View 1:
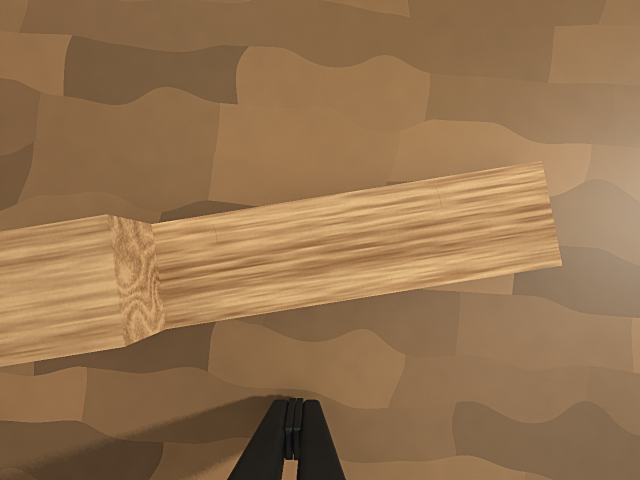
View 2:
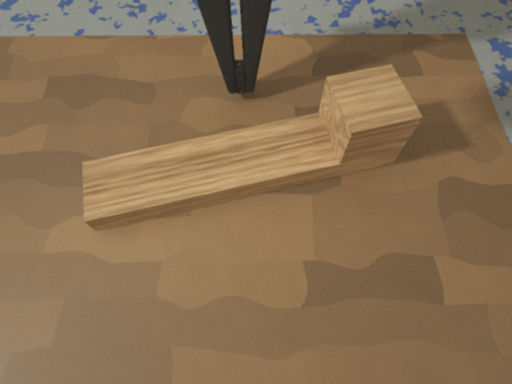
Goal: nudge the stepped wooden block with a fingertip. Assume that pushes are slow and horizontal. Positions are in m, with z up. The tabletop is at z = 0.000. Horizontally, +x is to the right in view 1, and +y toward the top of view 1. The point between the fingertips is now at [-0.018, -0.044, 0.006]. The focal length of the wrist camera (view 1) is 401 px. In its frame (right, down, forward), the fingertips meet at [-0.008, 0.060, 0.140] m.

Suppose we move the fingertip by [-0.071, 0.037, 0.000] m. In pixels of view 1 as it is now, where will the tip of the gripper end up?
[97, 303]

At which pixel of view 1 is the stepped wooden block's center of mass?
[243, 262]

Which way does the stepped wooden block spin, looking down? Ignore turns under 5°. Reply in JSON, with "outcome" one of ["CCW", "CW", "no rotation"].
{"outcome": "CW"}

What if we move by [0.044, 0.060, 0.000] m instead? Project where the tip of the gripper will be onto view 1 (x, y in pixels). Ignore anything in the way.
[421, 238]

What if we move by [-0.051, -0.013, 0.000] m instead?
[149, 448]

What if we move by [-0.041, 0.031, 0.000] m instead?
[182, 322]

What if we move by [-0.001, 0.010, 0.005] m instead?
[292, 386]

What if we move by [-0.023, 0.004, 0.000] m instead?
[231, 400]
